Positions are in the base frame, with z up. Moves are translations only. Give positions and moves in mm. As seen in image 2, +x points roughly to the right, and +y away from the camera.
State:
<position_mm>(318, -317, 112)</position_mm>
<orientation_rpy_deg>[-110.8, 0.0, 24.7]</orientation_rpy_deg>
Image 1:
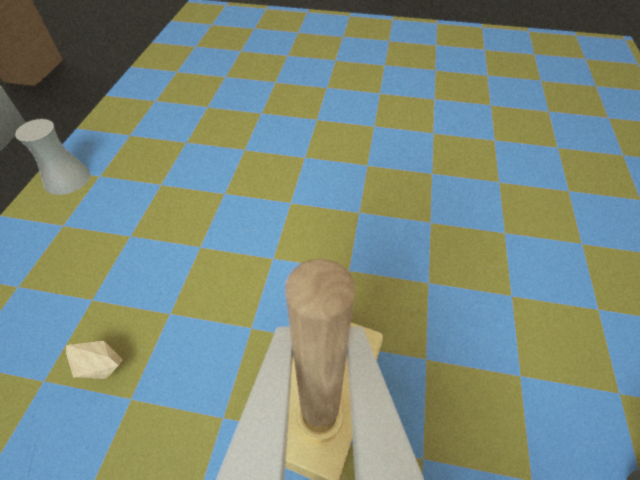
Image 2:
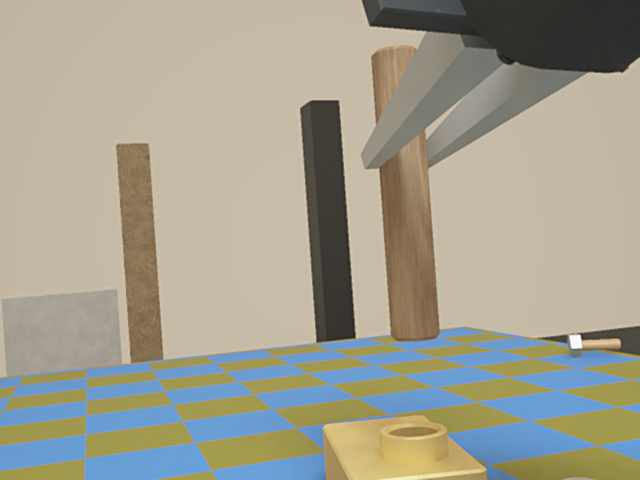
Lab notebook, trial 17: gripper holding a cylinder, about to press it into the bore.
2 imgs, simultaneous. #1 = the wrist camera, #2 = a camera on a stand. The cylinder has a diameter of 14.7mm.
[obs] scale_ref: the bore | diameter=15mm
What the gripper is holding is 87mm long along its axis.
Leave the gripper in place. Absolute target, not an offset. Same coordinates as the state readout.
(318, -317, 112)
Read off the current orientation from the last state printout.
[-110.8, 0.0, 24.7]
